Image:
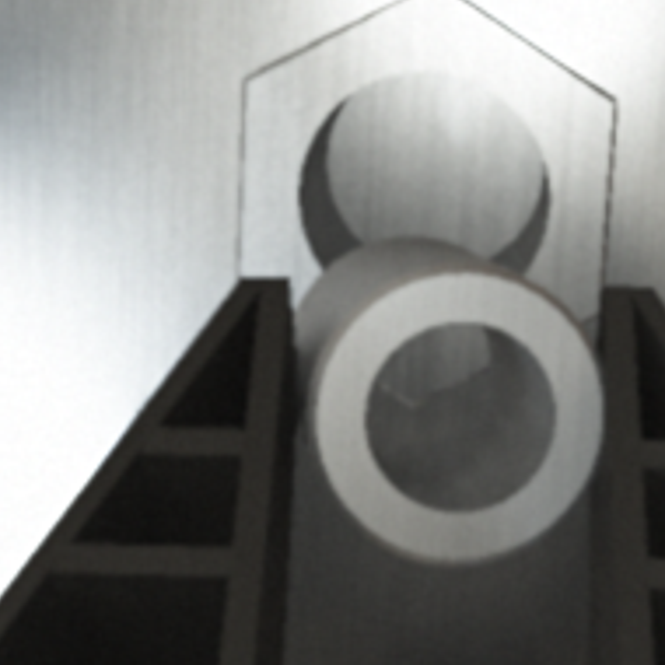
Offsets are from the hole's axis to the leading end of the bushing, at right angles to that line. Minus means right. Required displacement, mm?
-0.7 mm
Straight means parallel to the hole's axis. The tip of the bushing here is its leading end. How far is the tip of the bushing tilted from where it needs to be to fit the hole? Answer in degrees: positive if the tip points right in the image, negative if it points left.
-10°
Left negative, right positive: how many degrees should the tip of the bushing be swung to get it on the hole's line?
10°
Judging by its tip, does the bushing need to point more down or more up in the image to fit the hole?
up
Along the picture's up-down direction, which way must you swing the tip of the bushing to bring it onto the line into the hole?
Upward
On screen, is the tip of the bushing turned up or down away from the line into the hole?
down
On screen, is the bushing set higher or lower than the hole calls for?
lower
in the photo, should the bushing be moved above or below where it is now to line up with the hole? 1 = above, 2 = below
1
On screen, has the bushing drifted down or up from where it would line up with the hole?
Down
